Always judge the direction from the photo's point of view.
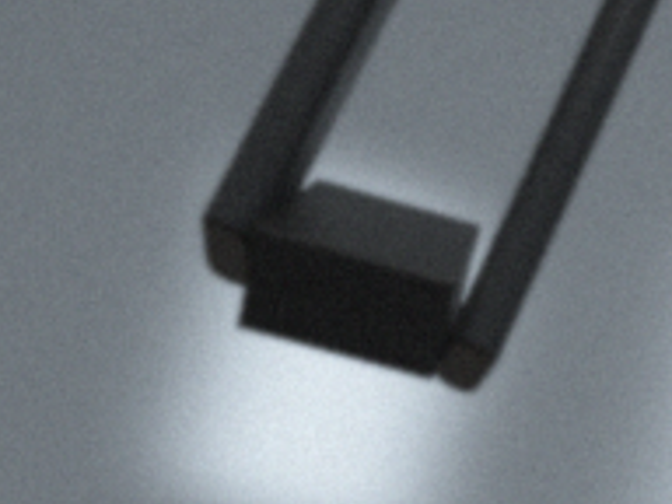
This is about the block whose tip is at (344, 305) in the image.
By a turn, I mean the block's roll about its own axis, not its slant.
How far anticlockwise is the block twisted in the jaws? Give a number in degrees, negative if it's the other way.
11
